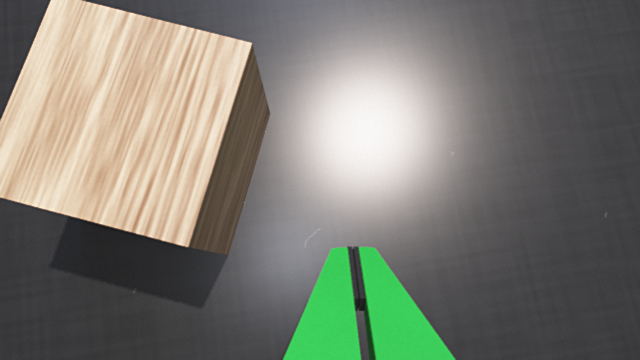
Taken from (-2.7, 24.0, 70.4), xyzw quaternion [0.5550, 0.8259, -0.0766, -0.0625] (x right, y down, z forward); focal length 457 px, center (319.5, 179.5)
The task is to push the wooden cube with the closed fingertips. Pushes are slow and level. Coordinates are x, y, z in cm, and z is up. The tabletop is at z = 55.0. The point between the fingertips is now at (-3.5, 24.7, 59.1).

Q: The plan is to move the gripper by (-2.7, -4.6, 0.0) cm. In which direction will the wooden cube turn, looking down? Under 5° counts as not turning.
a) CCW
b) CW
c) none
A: a
